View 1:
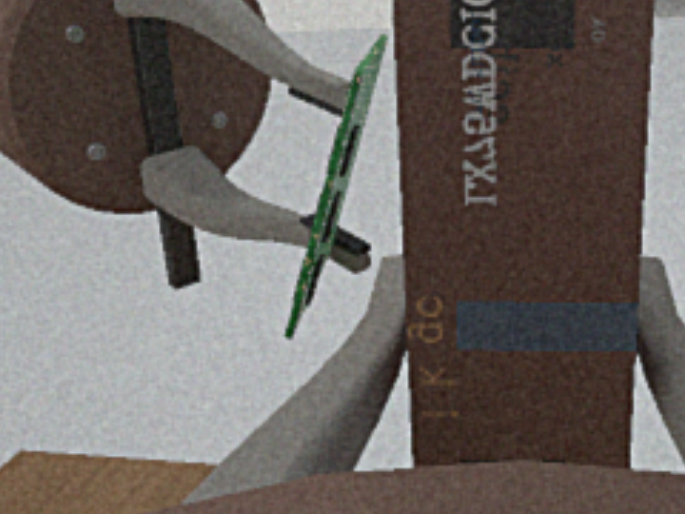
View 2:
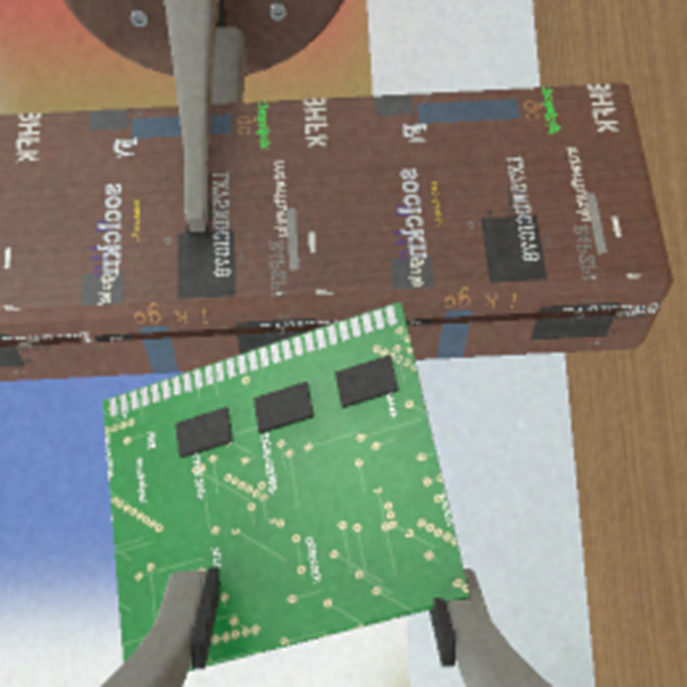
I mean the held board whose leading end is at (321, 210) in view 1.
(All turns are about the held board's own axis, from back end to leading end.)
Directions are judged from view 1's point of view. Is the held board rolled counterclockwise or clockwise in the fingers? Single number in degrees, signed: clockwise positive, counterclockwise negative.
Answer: 17
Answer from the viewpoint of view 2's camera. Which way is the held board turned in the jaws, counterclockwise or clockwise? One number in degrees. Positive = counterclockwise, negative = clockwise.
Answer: 17
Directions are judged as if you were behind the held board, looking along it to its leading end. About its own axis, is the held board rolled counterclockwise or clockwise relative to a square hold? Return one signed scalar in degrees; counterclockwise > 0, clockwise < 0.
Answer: 17
